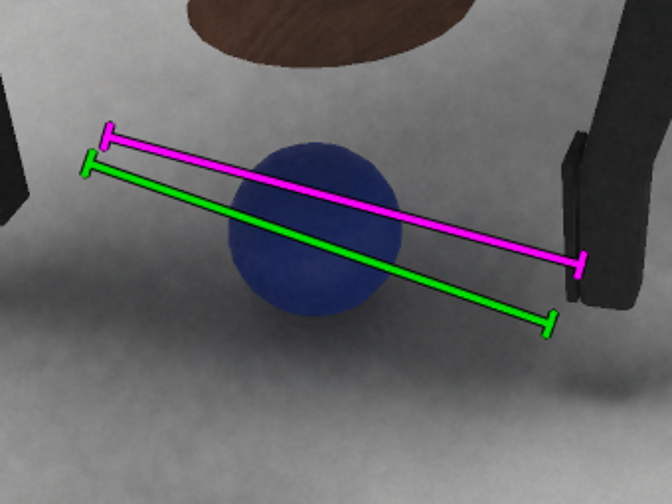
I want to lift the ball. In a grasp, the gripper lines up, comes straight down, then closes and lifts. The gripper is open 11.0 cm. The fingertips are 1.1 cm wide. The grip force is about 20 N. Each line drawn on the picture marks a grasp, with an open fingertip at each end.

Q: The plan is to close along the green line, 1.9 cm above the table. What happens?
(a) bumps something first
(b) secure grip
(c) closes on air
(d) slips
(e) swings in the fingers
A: b
